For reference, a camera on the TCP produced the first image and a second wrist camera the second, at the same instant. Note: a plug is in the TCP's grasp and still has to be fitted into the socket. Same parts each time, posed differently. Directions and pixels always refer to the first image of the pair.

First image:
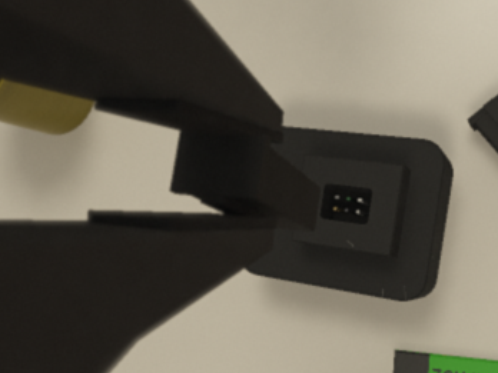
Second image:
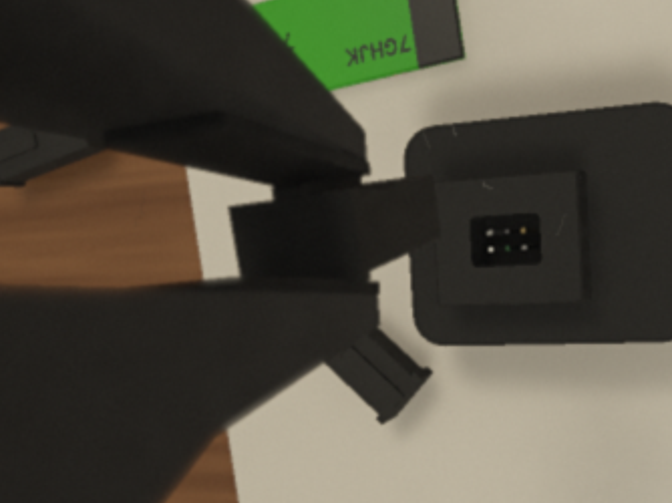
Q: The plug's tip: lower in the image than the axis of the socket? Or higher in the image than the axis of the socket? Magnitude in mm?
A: 4 mm lower
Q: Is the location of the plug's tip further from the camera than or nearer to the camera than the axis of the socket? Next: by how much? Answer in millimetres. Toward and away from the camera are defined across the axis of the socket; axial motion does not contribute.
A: 4 mm nearer
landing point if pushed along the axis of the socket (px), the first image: (354, 224)
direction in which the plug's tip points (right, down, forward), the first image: [0.33, 0.16, 0.93]

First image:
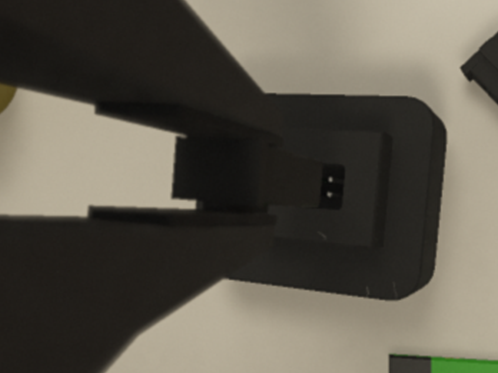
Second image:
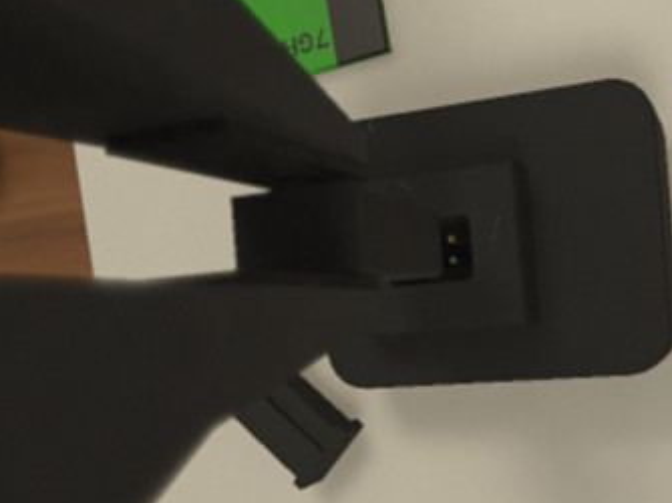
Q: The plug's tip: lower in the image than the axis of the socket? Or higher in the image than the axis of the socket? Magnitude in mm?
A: 0 mm
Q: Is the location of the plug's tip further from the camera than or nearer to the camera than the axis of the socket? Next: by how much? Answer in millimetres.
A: 0 mm
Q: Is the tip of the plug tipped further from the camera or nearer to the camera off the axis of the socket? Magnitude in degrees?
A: 0°
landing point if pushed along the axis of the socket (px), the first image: (313, 185)
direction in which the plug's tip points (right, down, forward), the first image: [0.36, -0.02, 0.93]

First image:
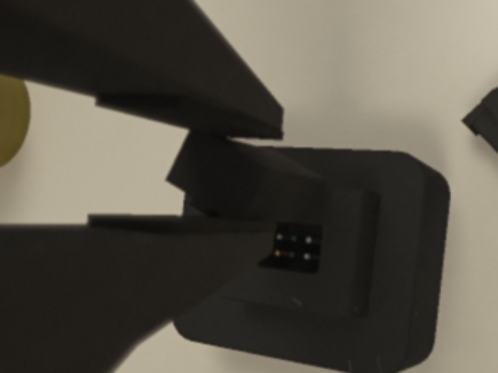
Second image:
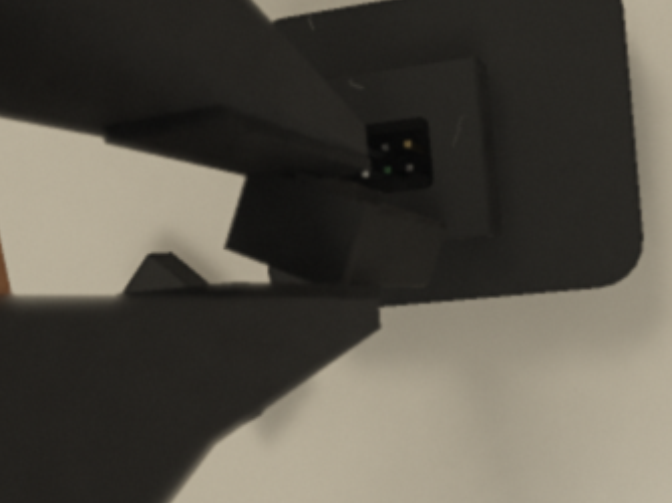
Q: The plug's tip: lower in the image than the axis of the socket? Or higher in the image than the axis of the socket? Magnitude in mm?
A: 11 mm higher
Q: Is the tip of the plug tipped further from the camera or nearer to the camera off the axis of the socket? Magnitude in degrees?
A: 7° further
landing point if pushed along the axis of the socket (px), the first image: (292, 186)
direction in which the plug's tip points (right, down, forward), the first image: [0.36, -0.02, 0.93]

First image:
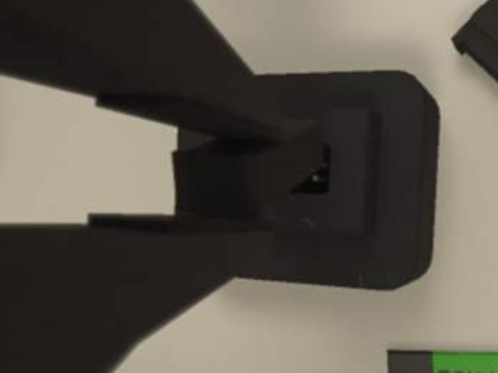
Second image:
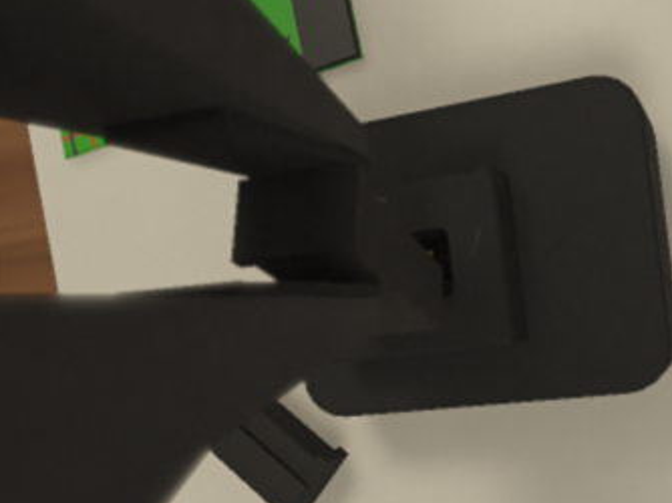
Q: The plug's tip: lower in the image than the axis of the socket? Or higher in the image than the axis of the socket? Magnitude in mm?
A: 4 mm higher
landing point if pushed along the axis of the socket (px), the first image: (298, 144)
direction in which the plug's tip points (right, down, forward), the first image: [0.37, -0.33, 0.87]

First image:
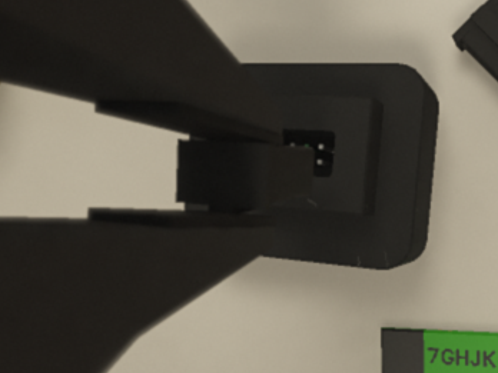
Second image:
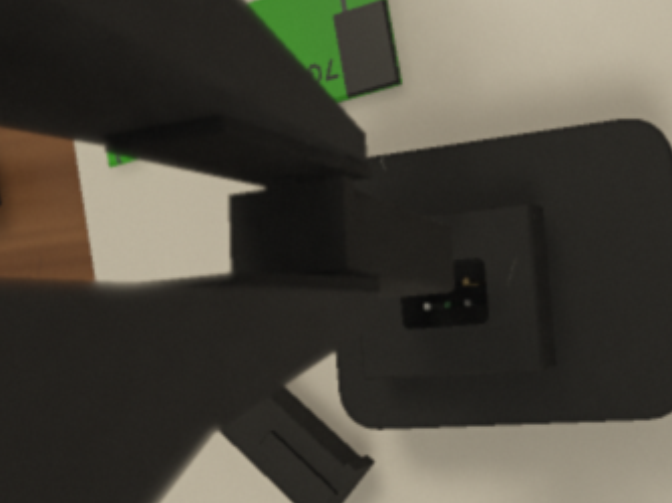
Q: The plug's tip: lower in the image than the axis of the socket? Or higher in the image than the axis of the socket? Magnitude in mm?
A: 4 mm lower
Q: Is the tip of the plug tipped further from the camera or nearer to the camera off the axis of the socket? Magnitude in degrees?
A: 6° further
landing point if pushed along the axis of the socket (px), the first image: (303, 173)
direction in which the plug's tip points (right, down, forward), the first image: [0.28, -0.12, 0.95]
